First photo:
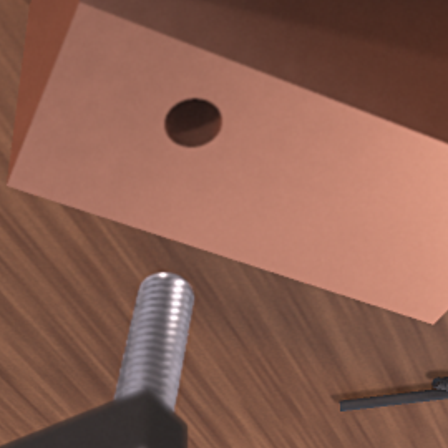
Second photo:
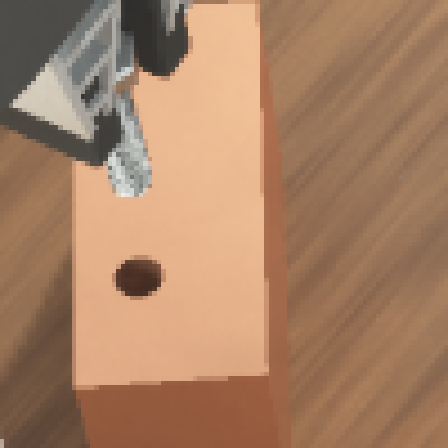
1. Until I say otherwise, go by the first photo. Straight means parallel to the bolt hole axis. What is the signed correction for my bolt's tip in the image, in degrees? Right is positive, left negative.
-8°
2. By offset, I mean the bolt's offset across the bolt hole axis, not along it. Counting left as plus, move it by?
-3.1 mm
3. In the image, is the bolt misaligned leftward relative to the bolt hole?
Yes
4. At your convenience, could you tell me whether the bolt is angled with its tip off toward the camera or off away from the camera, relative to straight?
Away
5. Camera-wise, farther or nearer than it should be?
Farther
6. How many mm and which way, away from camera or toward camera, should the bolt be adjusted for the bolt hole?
0.8 mm toward the camera.
